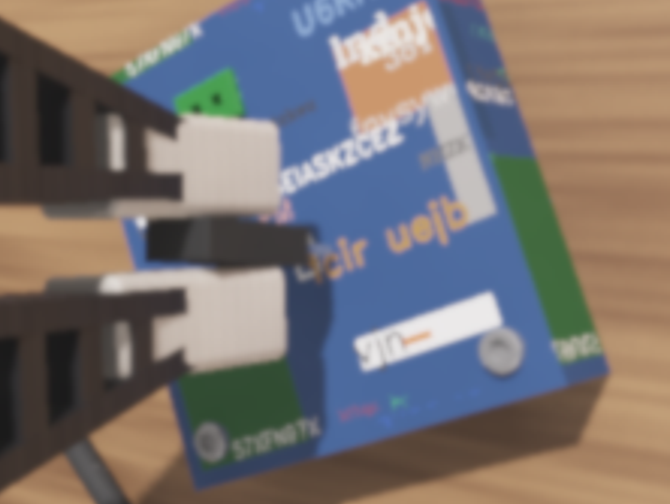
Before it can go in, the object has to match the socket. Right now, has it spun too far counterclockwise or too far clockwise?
clockwise

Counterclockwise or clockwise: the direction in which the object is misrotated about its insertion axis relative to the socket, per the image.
clockwise

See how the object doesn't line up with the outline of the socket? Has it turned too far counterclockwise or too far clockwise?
clockwise

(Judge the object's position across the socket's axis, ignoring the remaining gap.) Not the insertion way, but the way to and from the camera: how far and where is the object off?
17.9 mm too close to the camera

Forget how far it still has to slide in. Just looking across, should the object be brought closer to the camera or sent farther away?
farther away

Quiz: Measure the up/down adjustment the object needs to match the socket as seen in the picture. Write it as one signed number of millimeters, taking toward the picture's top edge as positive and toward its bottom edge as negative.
+17.3 mm

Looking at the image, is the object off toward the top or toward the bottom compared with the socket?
It's off toward the bottom of the image.

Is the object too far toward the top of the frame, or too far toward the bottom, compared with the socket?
Too far toward the bottom

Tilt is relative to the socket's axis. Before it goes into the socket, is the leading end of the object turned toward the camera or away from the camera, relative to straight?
away

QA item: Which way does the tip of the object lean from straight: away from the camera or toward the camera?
The tip leans 5° away from the camera.

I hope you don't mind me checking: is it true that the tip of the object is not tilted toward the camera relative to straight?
Yes

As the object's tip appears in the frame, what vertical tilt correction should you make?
Tip tilted up

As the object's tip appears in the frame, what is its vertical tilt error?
Tip tilted down
